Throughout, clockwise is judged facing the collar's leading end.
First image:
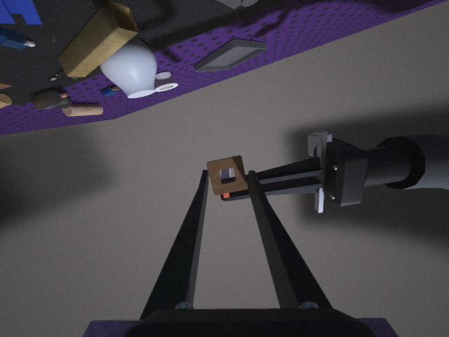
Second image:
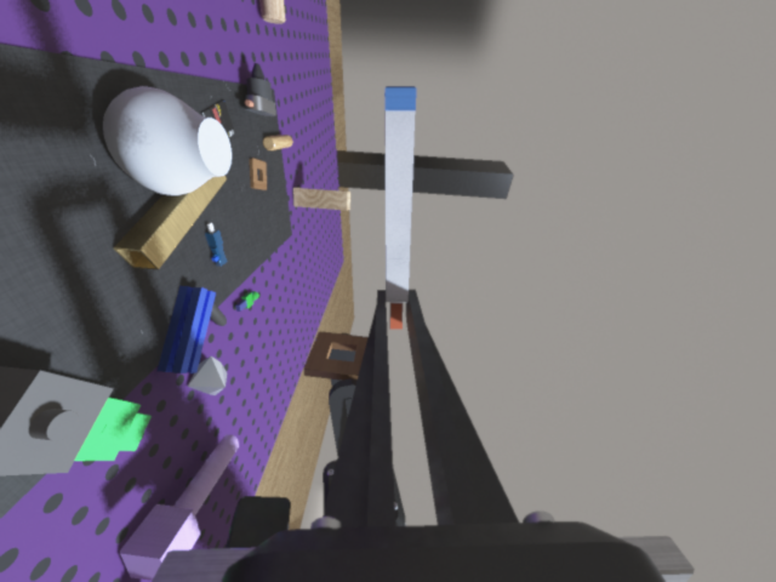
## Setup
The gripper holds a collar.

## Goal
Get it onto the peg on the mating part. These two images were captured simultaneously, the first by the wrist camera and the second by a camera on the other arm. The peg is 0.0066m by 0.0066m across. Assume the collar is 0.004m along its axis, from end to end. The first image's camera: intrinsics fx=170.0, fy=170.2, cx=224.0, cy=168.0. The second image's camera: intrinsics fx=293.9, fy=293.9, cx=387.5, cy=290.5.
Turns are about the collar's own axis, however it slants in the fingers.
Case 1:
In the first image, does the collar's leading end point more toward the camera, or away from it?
away
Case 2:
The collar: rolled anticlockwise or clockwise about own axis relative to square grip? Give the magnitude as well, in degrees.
clockwise, 13.8°
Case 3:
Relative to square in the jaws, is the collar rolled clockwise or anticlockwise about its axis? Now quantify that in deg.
clockwise, 13.8°
